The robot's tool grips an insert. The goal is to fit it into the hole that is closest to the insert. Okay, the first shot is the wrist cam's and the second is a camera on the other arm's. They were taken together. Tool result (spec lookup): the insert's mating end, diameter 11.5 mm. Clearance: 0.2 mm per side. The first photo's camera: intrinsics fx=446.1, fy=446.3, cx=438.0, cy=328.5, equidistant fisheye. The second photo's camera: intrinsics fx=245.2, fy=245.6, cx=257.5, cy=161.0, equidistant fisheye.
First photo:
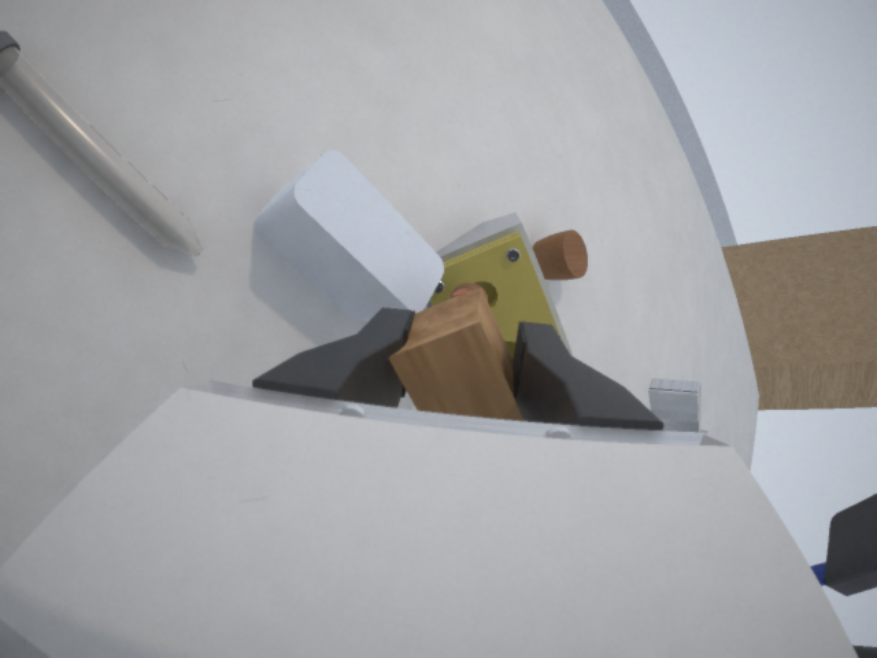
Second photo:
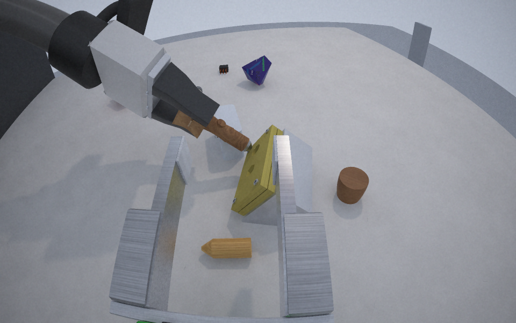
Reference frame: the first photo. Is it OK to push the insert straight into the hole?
Not yet. Move the insert 5.1 mm to the right and 1.0 mm away from the viewer. Then push it straight in.
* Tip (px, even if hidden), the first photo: [469, 295]
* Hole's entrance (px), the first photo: [482, 296]
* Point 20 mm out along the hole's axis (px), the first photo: [482, 313]
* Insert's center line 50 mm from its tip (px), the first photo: [463, 349]
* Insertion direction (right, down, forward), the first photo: [0.09, -0.37, 0.92]
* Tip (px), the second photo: [250, 148]
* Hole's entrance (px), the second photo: [255, 149]
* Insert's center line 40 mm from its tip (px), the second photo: [214, 126]
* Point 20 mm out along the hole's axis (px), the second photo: [237, 138]
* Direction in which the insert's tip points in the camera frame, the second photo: [0.82, 0.50, 0.29]
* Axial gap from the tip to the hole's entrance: 3.2 mm
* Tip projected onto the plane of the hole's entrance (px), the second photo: [253, 150]
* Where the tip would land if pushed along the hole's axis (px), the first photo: [469, 293]
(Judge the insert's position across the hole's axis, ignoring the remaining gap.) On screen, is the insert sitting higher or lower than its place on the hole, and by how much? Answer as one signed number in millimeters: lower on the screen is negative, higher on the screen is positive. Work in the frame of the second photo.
-1.2 mm
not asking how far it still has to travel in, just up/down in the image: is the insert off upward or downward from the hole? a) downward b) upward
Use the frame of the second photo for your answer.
a
